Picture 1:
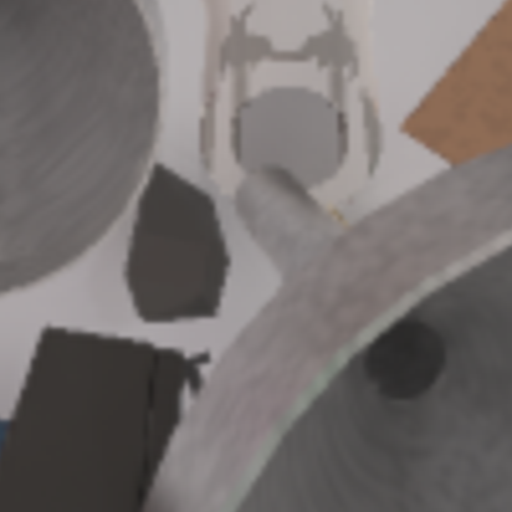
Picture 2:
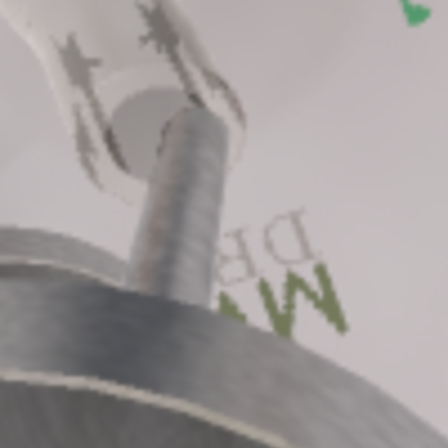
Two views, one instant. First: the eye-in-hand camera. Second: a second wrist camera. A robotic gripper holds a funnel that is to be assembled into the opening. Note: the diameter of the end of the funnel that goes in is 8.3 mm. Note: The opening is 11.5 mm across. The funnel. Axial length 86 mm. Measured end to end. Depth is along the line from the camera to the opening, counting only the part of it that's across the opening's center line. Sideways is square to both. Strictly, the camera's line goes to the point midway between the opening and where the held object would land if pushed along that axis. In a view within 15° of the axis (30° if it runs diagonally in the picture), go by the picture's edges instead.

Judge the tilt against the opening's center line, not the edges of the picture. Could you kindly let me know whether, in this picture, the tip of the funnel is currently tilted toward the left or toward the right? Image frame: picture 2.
The tip is tilted toward the right.
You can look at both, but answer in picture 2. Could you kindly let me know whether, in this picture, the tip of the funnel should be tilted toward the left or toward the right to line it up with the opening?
The tip should be tilted toward the left.
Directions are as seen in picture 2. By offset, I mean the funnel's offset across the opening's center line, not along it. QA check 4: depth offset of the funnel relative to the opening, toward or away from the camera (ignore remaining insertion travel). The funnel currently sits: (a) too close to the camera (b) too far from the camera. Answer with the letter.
a
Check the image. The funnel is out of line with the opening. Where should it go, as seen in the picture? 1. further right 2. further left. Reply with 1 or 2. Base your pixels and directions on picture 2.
2
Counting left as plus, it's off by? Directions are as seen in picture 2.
-3.3 mm
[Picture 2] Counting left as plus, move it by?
3.3 mm
